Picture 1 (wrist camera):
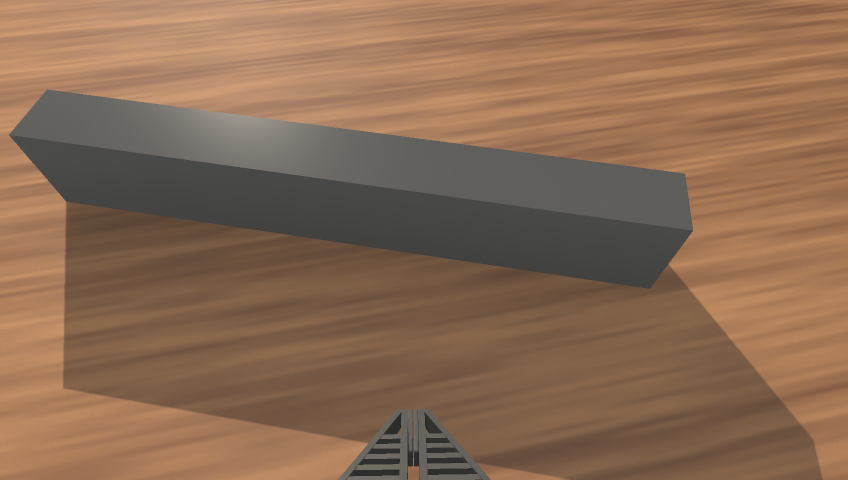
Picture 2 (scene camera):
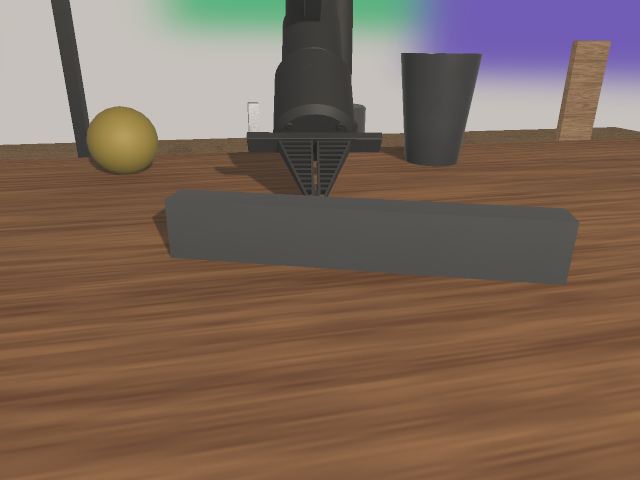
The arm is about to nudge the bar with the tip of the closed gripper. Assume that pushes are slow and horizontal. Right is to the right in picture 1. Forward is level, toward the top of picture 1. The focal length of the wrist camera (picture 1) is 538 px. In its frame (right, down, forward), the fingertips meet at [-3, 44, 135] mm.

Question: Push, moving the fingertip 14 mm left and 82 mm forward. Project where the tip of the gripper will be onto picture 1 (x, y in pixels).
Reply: [374, 170]

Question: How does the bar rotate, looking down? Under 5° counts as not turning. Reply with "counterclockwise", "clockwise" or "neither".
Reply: counterclockwise

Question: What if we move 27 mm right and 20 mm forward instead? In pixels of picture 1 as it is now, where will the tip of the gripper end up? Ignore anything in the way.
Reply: [513, 342]
